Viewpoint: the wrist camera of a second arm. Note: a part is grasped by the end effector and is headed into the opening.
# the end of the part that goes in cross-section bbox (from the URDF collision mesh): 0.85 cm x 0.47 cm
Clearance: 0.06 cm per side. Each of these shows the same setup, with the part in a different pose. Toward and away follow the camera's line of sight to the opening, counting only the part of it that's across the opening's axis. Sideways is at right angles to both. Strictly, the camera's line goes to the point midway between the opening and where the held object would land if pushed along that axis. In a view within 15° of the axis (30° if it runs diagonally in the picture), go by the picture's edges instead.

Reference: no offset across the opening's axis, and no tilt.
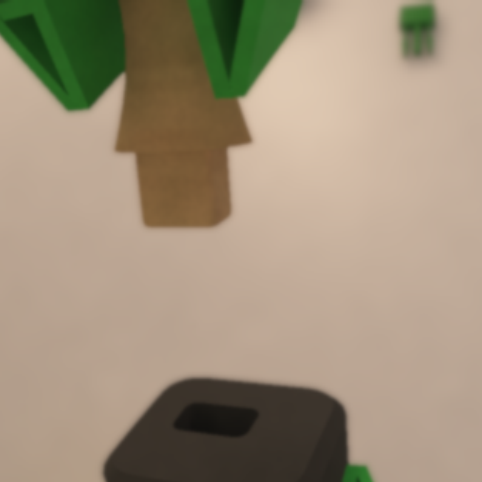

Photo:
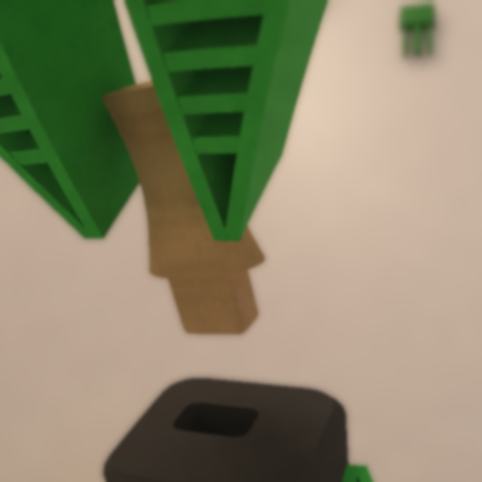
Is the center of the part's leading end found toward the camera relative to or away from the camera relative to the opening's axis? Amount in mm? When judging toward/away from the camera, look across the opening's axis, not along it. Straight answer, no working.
4.4 mm away
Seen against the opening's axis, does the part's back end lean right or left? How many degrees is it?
8.4 deg left
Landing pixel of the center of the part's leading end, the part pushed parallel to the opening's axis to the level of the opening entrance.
(231, 396)
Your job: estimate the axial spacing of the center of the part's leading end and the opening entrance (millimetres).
9.7

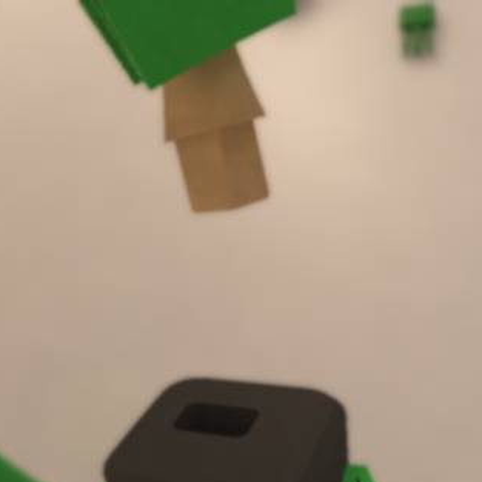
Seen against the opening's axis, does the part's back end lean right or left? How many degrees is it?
9.3 deg left
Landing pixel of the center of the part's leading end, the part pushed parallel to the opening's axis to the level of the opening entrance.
(253, 417)
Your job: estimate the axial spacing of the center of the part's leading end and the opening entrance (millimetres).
24.9
